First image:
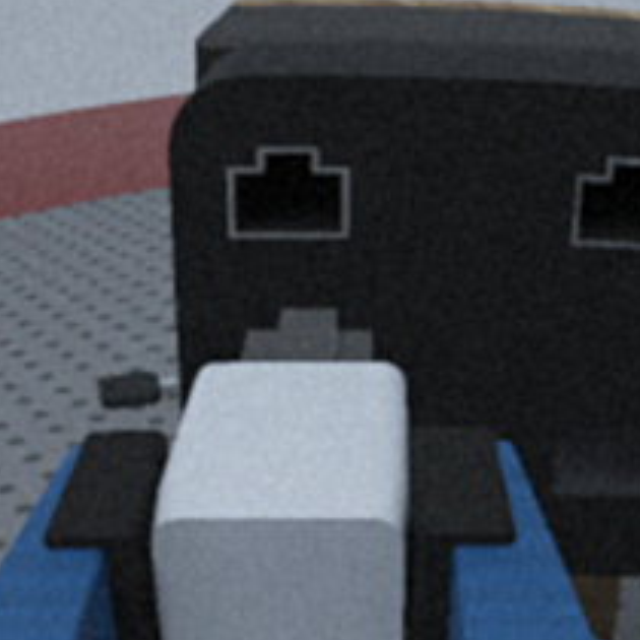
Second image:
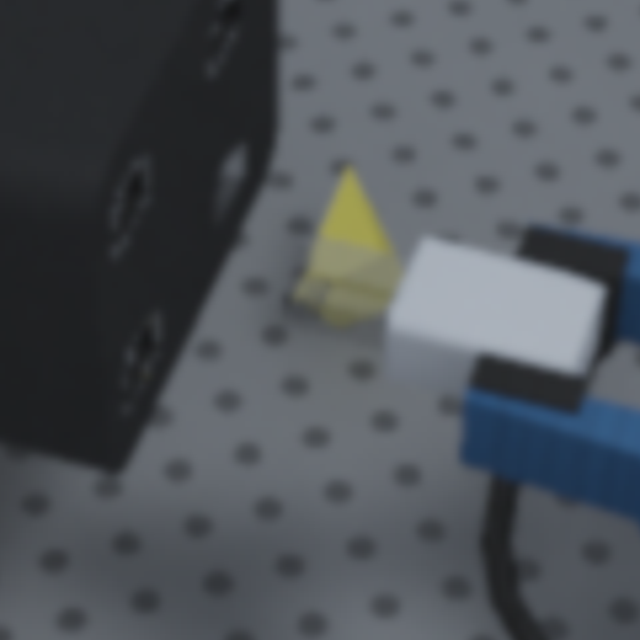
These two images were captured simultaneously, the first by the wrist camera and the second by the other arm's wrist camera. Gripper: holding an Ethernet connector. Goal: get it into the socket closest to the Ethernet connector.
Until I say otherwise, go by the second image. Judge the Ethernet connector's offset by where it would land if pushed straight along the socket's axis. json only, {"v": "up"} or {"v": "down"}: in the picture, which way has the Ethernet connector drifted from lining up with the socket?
{"v": "down"}
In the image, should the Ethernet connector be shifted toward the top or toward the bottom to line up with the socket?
Toward the top
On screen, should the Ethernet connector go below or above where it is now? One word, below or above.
above
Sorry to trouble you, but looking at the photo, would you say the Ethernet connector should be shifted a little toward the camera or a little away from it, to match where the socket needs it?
toward
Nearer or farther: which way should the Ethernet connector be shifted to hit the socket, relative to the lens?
Nearer
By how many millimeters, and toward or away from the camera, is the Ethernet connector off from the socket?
9 mm away from the camera.
